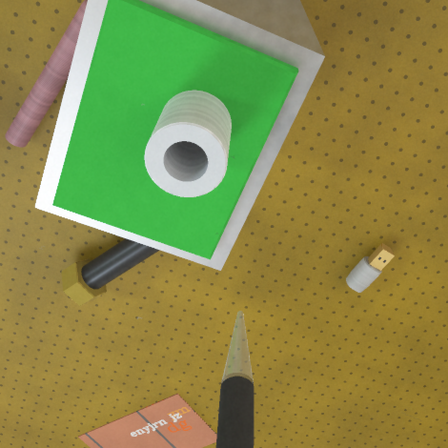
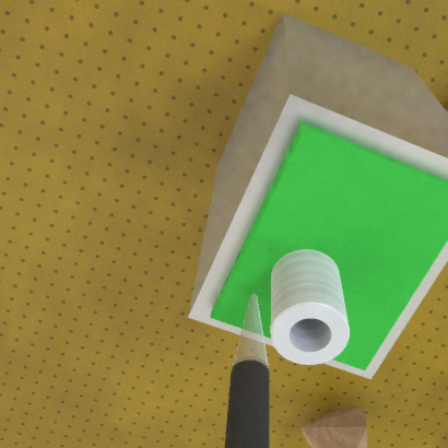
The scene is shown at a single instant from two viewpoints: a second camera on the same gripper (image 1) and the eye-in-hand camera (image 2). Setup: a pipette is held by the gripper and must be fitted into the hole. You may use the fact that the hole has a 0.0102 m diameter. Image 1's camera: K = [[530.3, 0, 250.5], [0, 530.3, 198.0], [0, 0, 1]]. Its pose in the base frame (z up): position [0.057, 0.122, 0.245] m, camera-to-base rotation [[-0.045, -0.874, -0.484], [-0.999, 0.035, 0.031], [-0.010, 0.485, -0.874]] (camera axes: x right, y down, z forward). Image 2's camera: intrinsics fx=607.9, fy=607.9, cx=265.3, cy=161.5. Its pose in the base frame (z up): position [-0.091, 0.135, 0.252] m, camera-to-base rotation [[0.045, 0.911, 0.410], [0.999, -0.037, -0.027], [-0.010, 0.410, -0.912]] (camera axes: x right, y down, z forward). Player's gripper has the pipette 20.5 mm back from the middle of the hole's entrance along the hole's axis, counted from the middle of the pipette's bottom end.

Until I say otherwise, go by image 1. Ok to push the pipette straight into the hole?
Not yet. Shift the pipette 16.5 mm to the left and 24.4 mm nearer to the camera. Then slide it straight in.
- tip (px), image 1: (240, 312)
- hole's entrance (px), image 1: (185, 161)
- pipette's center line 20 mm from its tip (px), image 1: (237, 385)
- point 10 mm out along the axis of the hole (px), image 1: (180, 182)
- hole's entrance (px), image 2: (310, 335)
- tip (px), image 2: (253, 296)
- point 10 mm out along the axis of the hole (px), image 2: (312, 365)
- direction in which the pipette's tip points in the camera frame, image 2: [0.01, -0.41, 0.91]
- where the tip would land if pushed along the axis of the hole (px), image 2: (256, 239)
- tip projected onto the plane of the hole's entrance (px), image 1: (242, 258)
